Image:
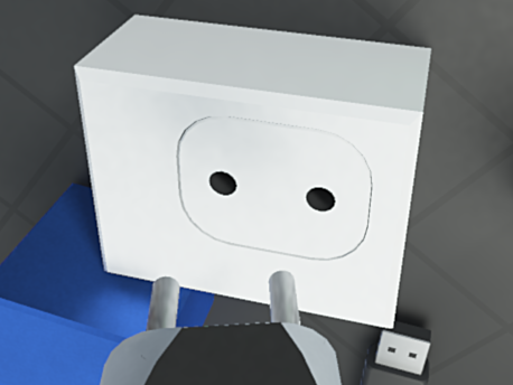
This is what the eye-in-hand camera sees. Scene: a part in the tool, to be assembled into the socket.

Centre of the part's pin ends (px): (224, 281)
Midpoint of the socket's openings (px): (270, 191)
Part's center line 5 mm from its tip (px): (223, 302)
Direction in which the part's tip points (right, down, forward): [-0.06, -0.43, 0.90]
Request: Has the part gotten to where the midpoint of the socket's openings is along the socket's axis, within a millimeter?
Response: No
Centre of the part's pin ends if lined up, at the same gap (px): (238, 265)
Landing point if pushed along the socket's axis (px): (258, 206)
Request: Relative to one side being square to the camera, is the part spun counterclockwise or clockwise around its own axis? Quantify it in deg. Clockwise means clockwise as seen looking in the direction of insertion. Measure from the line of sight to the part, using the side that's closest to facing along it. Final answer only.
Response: Counterclockwise, 3.8°
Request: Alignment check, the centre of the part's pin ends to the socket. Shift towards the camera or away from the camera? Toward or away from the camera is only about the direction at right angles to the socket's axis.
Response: Towards
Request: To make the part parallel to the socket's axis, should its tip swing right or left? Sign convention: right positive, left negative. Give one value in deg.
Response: 15.2
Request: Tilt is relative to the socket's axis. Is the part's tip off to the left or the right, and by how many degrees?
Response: The left, 15.2°
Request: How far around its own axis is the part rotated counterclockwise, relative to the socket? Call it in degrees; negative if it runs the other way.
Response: 2.2
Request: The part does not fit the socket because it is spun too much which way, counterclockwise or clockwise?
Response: counterclockwise
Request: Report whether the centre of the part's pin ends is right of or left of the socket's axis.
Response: Left
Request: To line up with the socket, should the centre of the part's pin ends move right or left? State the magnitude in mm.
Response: Right, 1.0 mm
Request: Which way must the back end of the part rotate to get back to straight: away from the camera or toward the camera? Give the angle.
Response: Away from the camera, 9.7°
